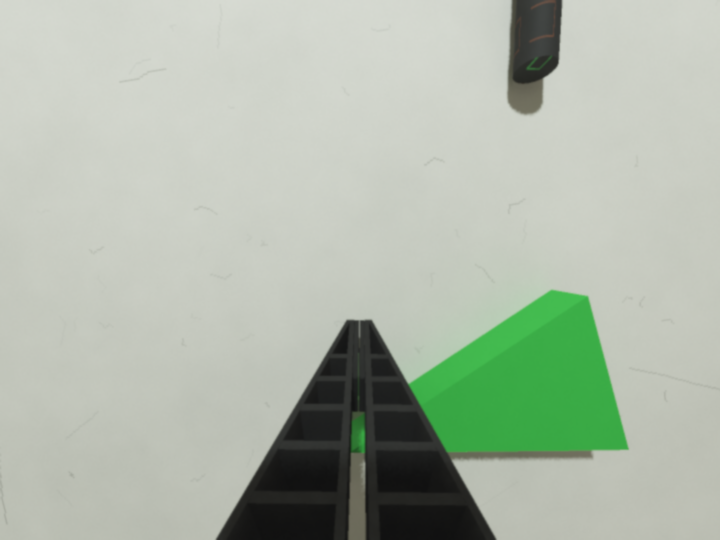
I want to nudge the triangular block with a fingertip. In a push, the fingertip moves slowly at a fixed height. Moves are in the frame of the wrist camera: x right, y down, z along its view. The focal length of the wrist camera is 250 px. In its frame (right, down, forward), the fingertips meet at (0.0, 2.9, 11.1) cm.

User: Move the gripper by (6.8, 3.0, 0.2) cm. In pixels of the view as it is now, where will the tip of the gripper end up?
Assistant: (509, 401)

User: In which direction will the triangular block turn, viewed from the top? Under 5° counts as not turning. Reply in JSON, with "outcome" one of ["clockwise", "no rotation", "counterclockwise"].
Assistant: {"outcome": "counterclockwise"}

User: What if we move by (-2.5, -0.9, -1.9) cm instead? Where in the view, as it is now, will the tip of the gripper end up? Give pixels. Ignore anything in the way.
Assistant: (289, 323)
